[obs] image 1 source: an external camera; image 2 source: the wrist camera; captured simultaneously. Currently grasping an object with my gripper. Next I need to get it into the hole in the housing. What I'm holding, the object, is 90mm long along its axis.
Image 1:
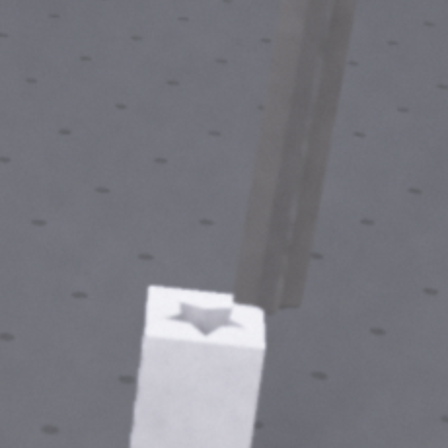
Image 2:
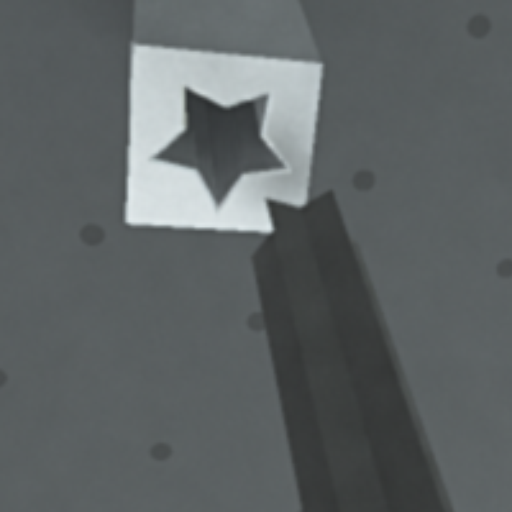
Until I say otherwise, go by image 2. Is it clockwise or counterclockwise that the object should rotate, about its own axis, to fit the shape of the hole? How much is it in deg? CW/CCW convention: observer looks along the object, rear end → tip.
12° clockwise

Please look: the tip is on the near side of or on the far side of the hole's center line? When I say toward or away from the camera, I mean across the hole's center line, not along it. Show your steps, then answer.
Image 2: tip at (302, 231), hole at (223, 144)
Image 1: tip at (263, 302), hole at (205, 316)
Let g be the gap along the axis, d the offset away from image 2's camera, and s the offset to the right in image 2
s ≈ 6.8 mm
In image 2 it looks 10.6 mm out along the axis: 0.38 g + 0.92 d - 0.06 s = 10.6
In image 1 it looks 3.6 mm out along the axis: 0.91 g - 0.38 d + 0.12 s = 3.6
Solving: g = 6.9 mm, d = 9.1 mm
=> Far side

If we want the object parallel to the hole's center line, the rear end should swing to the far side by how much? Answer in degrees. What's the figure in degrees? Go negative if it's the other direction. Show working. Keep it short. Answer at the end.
Tip at (302, 231)
30 mm back along its center line: (344, 379)
If it were straight, that would be at (337, 374)
The difference has a component of 6.5 px to the far side
At about 9.0 px/mm, that's 6.5 / 9.0 = 0.7 mm
Its rear end leans asin(0.7 / 30) = 1° that way, so its tip points to the near side
=> -1
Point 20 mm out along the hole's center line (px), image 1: (219, 209)
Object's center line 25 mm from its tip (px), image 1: (287, 164)
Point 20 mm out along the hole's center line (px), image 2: (233, 221)
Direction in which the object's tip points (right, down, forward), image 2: [-0.25, -0.52, 0.82]
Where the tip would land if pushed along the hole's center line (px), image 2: (296, 206)
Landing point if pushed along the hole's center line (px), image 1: (257, 339)
